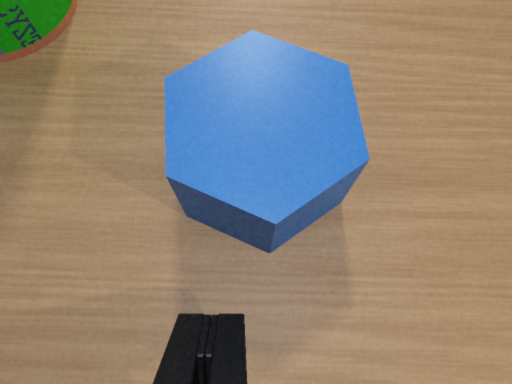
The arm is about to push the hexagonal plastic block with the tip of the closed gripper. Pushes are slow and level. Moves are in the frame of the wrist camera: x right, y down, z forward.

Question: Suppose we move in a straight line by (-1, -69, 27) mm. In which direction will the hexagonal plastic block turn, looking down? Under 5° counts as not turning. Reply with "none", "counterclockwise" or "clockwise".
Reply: clockwise

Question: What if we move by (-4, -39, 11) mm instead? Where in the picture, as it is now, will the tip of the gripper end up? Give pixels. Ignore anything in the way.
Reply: (205, 217)
